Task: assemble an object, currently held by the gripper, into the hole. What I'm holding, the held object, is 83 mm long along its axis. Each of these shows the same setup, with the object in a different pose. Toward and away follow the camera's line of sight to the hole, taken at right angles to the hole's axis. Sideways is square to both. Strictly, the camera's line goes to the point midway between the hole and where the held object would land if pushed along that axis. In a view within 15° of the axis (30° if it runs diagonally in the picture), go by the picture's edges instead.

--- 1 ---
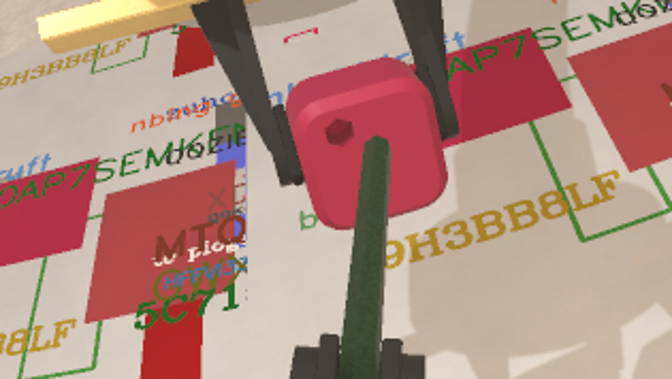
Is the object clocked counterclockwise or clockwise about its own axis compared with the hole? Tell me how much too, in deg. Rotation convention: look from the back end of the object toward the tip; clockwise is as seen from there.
1° clockwise

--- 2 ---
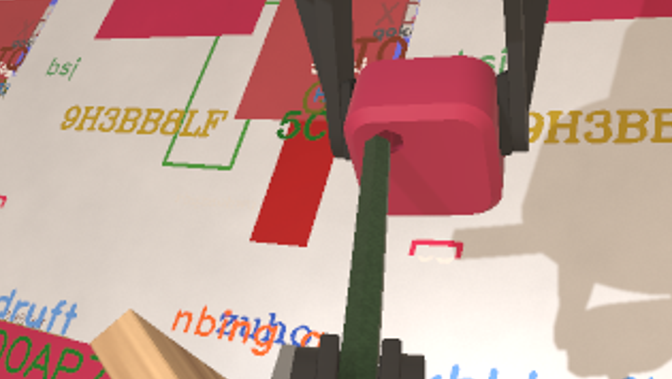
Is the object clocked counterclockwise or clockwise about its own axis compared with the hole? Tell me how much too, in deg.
4° clockwise
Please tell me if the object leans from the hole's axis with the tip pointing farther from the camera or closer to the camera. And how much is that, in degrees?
18° farther
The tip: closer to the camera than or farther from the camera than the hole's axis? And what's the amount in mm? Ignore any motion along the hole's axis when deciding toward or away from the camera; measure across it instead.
1.1 mm farther

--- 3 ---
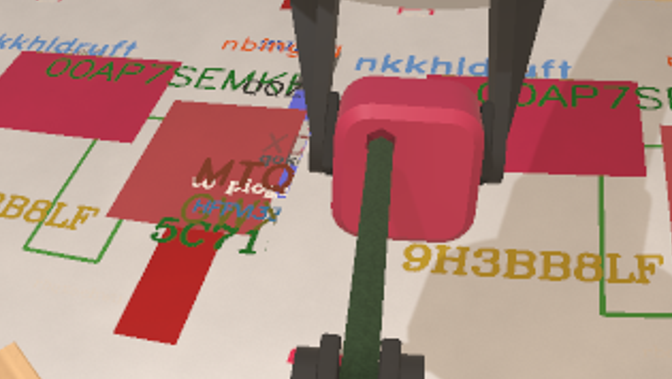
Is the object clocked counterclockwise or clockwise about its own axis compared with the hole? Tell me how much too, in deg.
0°
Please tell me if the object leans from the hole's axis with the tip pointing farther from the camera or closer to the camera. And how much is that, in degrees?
0°
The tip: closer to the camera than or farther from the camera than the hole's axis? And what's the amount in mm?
0.4 mm farther

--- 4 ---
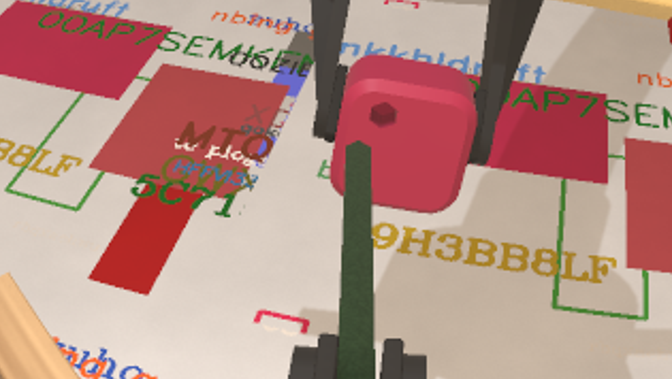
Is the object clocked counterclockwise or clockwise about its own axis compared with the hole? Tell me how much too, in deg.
7° counterclockwise
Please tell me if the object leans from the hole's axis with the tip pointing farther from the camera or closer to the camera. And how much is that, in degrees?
2° farther
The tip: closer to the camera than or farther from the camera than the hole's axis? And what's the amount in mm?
0.4 mm closer

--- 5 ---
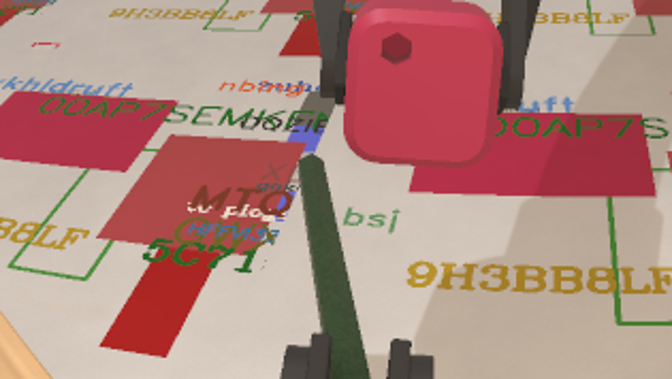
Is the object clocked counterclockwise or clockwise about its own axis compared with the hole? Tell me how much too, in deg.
0°
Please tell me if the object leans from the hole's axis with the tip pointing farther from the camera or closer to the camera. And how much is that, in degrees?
3° closer
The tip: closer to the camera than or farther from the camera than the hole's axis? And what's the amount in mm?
24.8 mm farther

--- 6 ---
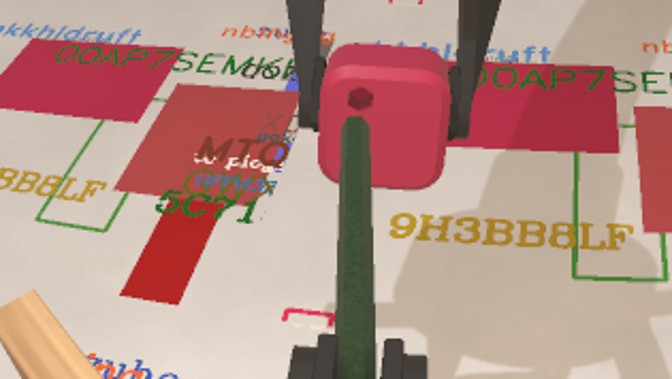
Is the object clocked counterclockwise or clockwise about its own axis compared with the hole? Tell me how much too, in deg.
21° clockwise
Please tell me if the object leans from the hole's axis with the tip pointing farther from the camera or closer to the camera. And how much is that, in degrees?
3° closer
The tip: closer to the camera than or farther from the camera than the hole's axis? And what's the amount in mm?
6.5 mm closer

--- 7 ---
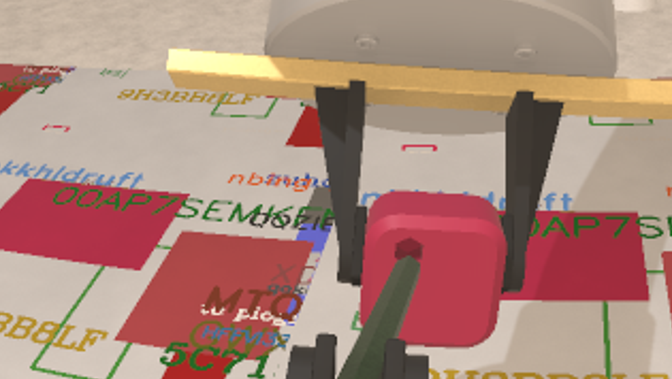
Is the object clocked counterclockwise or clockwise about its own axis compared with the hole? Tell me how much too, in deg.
0°
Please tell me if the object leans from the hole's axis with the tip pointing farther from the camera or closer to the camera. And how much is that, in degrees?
13° farther
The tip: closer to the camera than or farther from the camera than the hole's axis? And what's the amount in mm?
1.1 mm farther

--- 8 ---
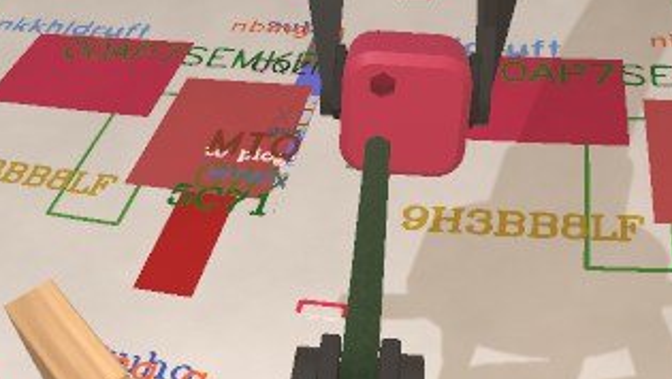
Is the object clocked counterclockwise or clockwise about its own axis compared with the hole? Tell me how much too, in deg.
0°
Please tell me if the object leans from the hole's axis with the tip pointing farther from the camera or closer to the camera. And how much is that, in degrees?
0°
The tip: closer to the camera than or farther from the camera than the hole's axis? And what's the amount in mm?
0.0 mm
